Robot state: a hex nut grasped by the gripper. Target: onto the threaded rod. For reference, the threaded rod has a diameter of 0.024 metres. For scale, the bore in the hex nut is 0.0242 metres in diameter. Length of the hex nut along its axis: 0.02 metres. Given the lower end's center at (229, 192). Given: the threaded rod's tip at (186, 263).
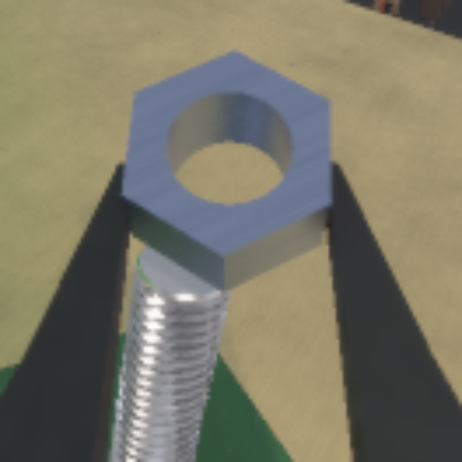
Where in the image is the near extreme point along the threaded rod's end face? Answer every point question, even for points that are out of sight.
(179, 294)
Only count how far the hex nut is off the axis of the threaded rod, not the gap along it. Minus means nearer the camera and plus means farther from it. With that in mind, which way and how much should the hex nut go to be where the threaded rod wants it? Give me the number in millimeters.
+6.8 mm
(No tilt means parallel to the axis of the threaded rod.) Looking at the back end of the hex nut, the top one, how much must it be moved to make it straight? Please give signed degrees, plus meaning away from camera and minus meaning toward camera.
+30°
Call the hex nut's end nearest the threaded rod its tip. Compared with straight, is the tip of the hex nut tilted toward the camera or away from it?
The tip is tilted 30° away from the camera.
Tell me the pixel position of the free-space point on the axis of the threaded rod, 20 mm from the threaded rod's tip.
(198, 195)
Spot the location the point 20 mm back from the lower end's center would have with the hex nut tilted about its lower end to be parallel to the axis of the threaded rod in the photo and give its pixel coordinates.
(245, 111)
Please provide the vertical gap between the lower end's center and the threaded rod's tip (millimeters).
27.1 mm
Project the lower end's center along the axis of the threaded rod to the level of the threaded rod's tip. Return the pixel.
(210, 287)
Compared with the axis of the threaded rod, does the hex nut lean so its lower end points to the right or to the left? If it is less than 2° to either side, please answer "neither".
Right
